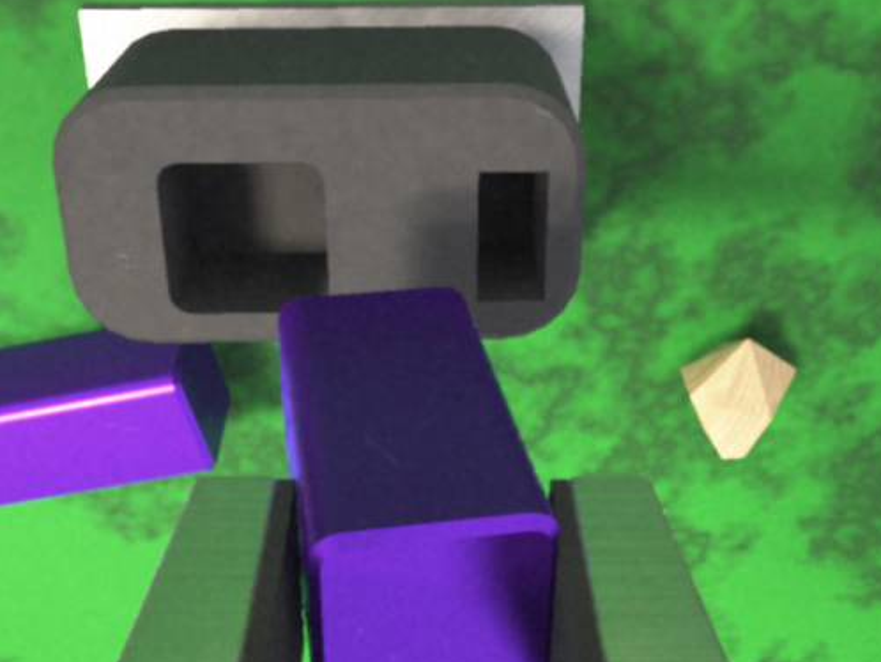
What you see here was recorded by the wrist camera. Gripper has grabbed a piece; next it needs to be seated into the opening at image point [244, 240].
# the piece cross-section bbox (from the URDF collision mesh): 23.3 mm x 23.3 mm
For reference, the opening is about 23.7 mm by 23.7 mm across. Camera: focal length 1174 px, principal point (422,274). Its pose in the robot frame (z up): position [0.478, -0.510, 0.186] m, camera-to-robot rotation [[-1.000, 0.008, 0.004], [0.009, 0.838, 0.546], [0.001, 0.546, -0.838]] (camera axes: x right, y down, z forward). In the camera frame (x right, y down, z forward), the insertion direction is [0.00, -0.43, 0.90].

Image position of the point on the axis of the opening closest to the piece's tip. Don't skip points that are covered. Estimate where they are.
(216,322)
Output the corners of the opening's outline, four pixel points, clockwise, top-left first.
(153,163), (323,161), (330,312), (170,314)
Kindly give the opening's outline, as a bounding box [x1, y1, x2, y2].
[153, 161, 330, 314]
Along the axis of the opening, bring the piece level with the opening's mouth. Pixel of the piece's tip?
(379,281)
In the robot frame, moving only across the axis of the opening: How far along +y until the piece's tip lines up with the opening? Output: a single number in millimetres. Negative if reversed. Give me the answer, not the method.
-7
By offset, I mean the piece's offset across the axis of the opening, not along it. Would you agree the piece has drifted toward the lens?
No
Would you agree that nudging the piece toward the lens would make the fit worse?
No
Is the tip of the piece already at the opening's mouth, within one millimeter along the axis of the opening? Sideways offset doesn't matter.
no
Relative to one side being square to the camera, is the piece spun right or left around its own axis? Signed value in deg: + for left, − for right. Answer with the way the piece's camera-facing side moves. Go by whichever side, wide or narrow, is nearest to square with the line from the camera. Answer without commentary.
-11
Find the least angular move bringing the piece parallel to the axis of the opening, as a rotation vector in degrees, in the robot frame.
[2, 9, 1]
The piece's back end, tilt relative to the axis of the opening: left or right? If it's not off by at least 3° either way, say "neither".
right
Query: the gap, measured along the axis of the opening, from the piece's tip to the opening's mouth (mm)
25 mm
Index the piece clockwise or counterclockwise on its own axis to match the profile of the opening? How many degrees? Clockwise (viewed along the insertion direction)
counterclockwise, 1°
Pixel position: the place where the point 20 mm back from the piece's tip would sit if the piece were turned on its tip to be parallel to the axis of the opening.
(366,458)
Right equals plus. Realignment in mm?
-20 mm
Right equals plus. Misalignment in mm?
20 mm
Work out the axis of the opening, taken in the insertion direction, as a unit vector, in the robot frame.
[0.00, 0.13, -0.99]
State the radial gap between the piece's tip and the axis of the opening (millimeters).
20 mm
